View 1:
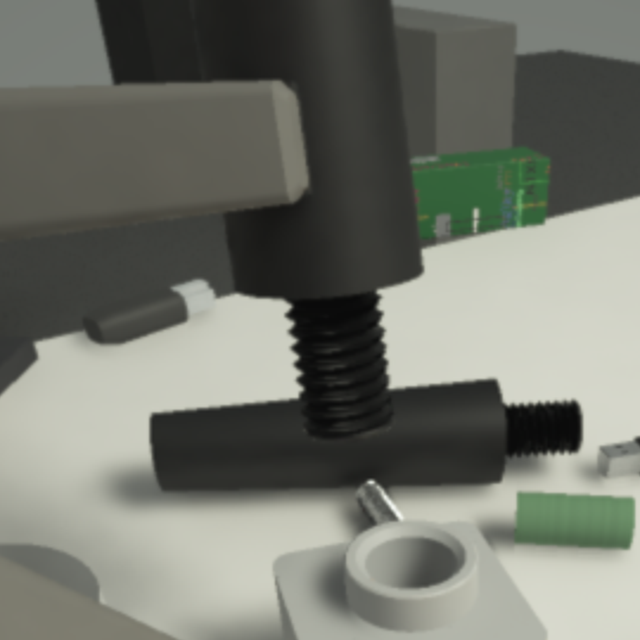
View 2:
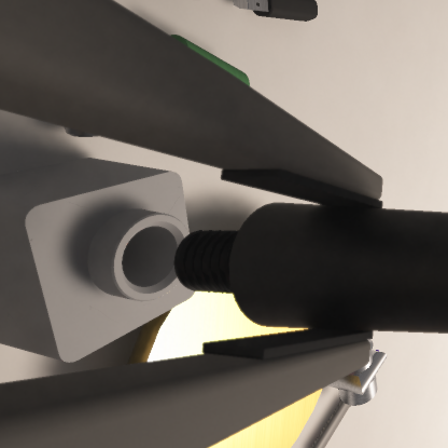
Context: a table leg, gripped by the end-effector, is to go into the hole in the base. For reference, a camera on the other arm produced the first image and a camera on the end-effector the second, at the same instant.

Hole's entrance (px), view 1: (411, 555)
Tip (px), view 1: (350, 428)
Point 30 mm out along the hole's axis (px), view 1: (406, 404)
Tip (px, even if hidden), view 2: (200, 260)
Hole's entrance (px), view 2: (155, 257)
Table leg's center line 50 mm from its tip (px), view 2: (375, 268)
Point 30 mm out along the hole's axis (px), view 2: (247, 276)
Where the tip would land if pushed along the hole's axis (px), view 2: (124, 244)
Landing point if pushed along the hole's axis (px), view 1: (359, 543)

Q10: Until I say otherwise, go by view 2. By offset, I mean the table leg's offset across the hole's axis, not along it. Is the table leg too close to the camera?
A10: Yes.

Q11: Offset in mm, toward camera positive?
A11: 10.6 mm

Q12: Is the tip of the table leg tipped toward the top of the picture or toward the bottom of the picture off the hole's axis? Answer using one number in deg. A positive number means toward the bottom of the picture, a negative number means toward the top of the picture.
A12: 7

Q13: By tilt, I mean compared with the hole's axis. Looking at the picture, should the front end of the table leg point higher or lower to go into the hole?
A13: higher

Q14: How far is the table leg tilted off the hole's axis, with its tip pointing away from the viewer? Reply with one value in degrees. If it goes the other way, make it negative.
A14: 6

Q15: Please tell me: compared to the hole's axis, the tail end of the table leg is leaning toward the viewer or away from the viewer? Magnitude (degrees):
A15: Toward, 6°

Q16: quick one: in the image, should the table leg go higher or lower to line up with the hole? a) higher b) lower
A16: b

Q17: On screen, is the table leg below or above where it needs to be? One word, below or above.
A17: above
